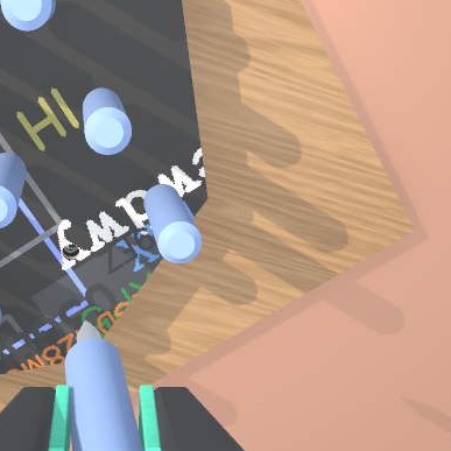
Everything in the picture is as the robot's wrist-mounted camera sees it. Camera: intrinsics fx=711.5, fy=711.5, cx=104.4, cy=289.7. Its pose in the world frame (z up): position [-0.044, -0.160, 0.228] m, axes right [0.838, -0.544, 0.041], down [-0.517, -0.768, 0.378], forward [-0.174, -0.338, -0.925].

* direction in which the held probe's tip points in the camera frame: [-0.10, -0.39, 0.92]
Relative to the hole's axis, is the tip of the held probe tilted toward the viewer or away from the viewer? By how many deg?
1° toward
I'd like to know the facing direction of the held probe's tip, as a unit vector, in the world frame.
[-0.04, 0.04, -1.00]
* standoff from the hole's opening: 68.7 mm
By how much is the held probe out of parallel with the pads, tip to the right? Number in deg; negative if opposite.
-6
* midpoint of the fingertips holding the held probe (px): (104, 407)
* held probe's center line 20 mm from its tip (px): (93, 367)
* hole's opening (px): (70, 252)
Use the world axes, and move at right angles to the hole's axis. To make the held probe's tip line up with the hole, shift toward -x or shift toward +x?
-x
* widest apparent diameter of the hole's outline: 17 px
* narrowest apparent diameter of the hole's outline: 16 px
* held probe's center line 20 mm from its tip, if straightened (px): (87, 367)
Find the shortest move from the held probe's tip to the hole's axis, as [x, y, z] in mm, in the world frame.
[-7.4, -4.8, 0.0]
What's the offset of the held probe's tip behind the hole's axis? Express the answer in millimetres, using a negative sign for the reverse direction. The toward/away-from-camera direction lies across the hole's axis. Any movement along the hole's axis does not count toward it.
-8.1
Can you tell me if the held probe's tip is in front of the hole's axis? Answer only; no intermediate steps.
yes
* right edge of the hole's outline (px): (79, 252)
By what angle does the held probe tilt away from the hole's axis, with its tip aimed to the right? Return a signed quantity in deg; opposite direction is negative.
-3
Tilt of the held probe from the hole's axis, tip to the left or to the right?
left
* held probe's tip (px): (86, 322)
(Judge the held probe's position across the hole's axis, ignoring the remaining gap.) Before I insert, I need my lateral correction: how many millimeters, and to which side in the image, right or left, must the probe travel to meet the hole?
3.6 mm, left
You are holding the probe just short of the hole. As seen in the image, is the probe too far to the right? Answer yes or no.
Yes
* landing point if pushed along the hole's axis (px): (82, 226)
